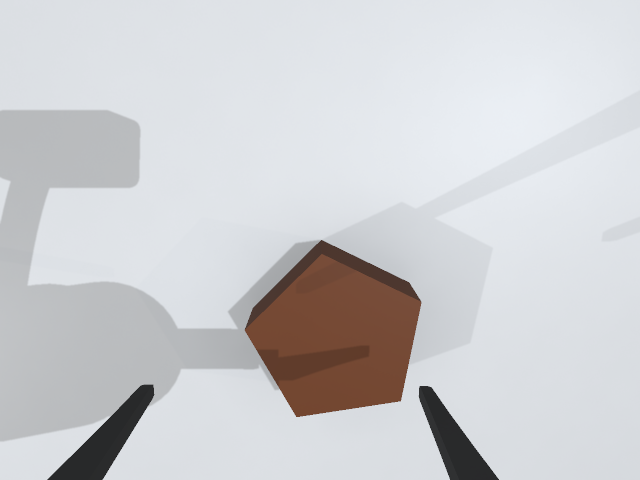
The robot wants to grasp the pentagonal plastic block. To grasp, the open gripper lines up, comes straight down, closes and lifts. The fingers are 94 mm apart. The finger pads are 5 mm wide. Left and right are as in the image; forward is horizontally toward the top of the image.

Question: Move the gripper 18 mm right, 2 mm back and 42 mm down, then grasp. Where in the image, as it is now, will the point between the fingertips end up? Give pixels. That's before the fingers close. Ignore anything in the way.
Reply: [333, 343]

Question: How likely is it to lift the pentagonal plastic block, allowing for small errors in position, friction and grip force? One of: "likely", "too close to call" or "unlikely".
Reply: likely
